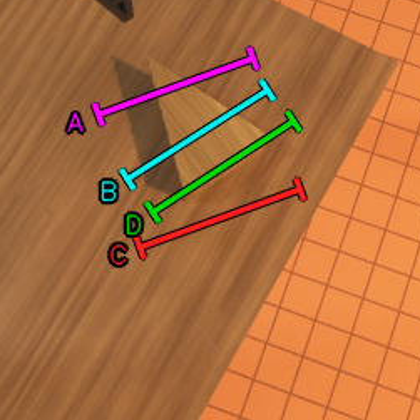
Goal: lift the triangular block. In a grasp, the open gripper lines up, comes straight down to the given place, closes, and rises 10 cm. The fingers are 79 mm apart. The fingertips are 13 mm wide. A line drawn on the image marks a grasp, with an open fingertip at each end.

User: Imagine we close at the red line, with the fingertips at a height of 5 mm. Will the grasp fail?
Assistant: Yes
